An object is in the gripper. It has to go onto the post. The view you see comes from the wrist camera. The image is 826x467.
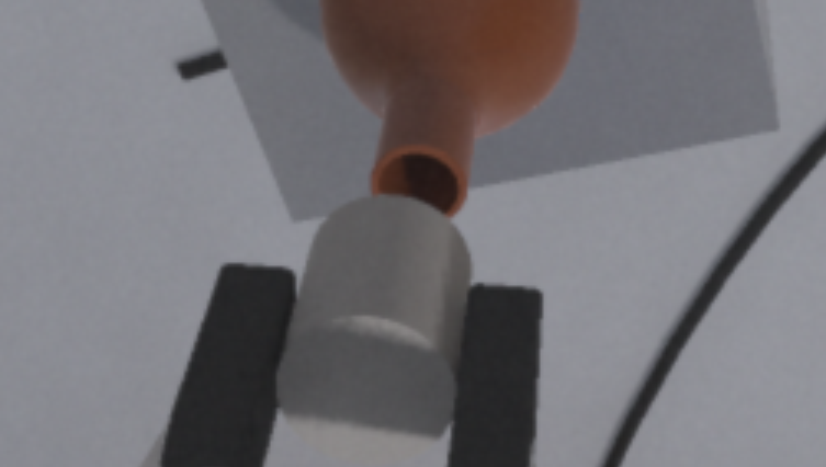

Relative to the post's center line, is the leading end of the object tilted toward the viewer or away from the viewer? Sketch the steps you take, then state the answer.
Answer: If it were straight, the object would be seen about 36° from end-on
It's seen about 31° from end-on
Its back end leans 36 - 31 = 5° toward the viewer, so its leading end points away from the viewer
Answer: Away

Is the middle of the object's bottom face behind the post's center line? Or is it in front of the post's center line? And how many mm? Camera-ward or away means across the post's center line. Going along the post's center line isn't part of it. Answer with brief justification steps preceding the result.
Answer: Leading end at (390, 265), post at (418, 187)
Gap along the axis ≈ 22.8 mm
Pushed straight on, it lands at (413, 143)
Its miss has a component of 42.3 px toward the viewer
Scale that way ≈ 7.65 px/mm
Offset = 42.3 / 7.65 = 5.5 mm
Answer: In front, 5.5 mm

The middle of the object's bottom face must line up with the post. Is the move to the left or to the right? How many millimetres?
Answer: Right, 1.4 mm

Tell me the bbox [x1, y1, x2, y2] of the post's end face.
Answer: [369, 145, 467, 227]

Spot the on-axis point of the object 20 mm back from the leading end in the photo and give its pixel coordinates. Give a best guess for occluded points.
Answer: (369, 377)

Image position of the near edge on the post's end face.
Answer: (426, 146)

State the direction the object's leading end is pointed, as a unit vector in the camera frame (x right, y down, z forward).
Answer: [0.01, -0.56, 0.83]

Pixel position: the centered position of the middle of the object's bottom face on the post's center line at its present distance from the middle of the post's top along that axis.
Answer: (396, 311)

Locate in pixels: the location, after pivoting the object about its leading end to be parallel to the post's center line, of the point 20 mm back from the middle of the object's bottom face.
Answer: (366, 393)
